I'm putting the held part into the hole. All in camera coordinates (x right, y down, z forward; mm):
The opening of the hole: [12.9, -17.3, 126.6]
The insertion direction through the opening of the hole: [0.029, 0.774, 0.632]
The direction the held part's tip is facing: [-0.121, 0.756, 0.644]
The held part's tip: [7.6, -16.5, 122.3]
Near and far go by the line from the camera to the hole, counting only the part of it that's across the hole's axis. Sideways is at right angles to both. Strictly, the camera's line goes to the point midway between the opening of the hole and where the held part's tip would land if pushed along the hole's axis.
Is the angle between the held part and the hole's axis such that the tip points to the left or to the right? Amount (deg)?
Left, 9°
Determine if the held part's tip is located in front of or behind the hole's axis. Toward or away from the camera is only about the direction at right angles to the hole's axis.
In front
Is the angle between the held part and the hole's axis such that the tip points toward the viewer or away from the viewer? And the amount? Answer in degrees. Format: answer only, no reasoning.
Away, 1°
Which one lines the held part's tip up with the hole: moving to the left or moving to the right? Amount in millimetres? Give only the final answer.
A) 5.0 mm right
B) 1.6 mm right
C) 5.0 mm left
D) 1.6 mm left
A
